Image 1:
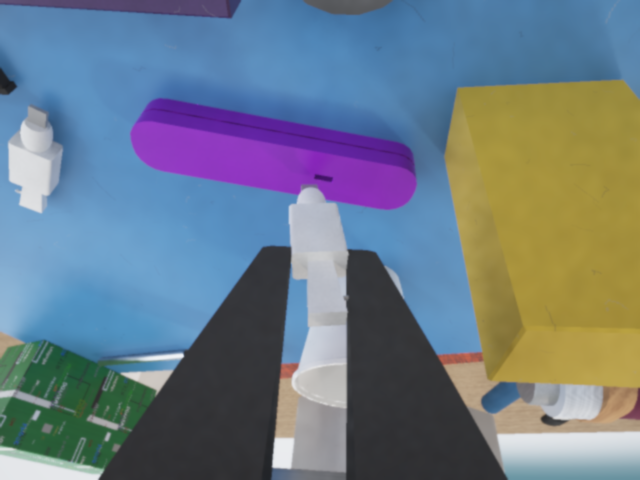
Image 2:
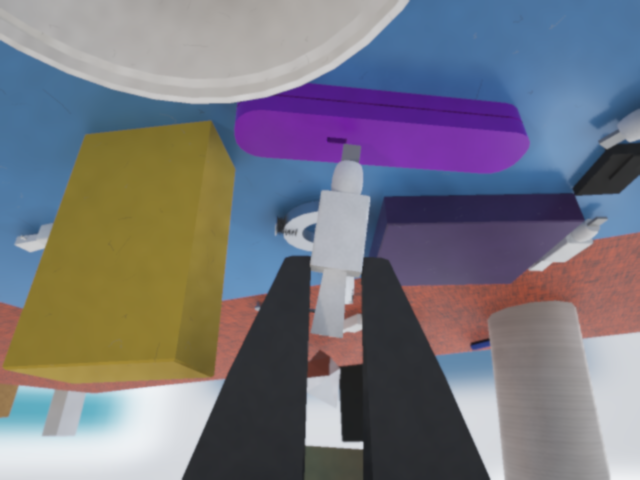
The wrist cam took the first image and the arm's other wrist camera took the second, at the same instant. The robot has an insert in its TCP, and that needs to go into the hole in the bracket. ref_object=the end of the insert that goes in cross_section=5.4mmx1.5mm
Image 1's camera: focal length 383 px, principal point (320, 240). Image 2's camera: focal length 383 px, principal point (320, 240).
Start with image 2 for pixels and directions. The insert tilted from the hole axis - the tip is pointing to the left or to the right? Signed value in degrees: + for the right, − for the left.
11

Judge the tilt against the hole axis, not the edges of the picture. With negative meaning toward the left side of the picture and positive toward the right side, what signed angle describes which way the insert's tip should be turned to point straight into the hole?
-11°

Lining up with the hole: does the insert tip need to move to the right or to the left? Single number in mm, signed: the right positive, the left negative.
-5

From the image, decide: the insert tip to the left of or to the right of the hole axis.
right

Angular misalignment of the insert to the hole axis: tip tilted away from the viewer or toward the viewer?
toward

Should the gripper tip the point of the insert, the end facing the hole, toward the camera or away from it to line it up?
Away from it

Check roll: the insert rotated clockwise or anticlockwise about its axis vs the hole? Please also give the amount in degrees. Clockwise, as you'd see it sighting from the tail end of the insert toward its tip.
anticlockwise, 7°

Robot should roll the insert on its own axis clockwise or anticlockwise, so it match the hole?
clockwise
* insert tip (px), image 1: (309, 186)
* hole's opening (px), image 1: (323, 178)
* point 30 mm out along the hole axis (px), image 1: (316, 247)
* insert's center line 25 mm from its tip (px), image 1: (315, 230)
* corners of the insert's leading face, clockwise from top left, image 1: (301, 184), (317, 184), (317, 188), (301, 188)
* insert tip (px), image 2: (352, 145)
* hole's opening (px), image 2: (336, 140)
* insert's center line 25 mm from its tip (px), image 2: (342, 221)
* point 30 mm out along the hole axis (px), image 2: (341, 221)
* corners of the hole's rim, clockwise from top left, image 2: (327, 137), (346, 139), (345, 143), (326, 142)
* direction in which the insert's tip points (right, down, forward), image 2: [0.14, -0.95, 0.26]
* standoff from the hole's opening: 3 mm
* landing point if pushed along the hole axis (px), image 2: (351, 138)
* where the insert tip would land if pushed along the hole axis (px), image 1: (310, 179)
